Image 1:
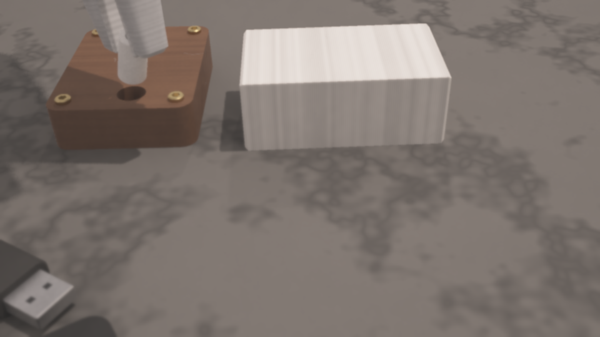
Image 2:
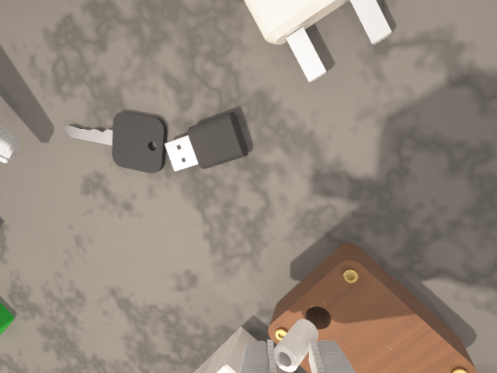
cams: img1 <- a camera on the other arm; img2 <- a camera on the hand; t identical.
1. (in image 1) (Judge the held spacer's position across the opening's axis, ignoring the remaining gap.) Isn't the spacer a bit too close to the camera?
Yes

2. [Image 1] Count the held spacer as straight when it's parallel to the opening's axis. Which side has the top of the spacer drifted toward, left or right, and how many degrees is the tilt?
Right, 9°

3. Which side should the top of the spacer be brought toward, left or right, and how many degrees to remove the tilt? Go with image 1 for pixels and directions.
Left, 9°

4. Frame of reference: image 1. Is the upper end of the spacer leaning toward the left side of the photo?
No

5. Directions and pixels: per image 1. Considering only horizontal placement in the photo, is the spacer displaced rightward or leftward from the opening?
It's displaced rightward.

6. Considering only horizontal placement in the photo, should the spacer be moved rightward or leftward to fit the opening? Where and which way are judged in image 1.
It should be moved leftward.

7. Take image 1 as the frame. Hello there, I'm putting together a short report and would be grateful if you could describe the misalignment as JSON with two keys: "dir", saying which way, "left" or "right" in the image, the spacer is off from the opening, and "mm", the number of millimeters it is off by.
{"dir": "right", "mm": 1.4}

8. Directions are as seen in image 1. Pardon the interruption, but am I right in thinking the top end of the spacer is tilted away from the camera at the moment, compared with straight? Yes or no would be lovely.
No
